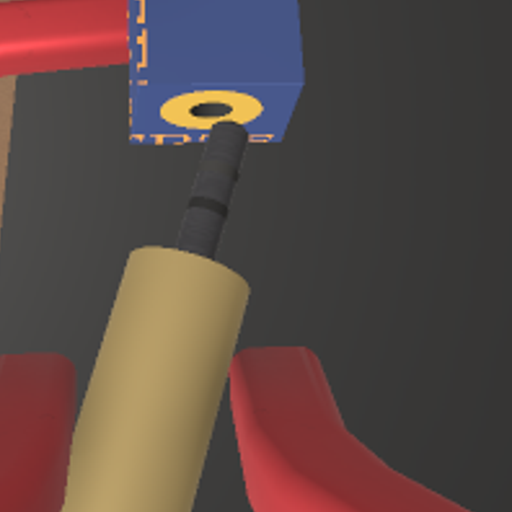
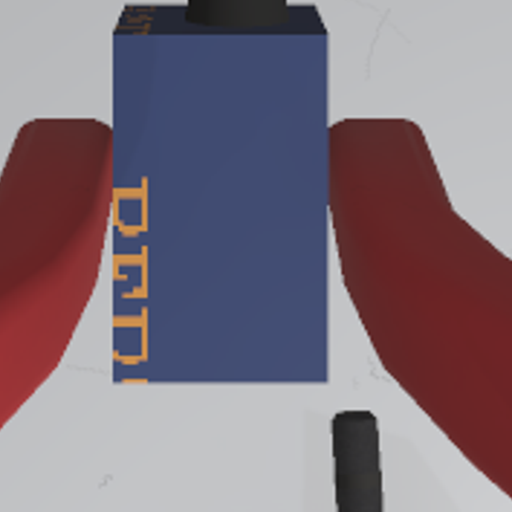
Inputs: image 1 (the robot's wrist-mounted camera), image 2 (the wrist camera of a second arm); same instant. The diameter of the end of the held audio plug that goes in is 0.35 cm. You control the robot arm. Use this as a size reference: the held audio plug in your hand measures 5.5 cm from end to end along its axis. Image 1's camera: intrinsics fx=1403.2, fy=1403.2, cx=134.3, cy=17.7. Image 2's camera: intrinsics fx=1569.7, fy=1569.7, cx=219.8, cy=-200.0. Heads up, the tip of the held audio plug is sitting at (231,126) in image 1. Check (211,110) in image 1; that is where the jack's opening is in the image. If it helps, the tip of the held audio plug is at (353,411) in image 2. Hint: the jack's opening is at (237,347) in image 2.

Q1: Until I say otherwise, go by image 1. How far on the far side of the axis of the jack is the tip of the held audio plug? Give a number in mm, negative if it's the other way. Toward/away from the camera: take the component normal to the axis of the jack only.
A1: -8.7
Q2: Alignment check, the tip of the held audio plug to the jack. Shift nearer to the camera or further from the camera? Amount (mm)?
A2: further, 8.7 mm
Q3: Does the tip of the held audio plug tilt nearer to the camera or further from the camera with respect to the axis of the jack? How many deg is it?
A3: further, 5°
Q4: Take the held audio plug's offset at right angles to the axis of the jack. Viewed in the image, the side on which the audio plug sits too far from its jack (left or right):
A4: Right
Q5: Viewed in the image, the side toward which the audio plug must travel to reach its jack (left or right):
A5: Left
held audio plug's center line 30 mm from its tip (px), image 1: (133,464)
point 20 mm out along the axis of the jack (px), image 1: (221,319)
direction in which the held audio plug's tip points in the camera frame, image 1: [0.29, -0.84, 0.46]
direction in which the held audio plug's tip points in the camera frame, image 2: [-0.04, -0.95, 0.30]
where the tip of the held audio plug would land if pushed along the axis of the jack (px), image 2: (353,344)
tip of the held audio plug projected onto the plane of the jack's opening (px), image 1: (228,73)
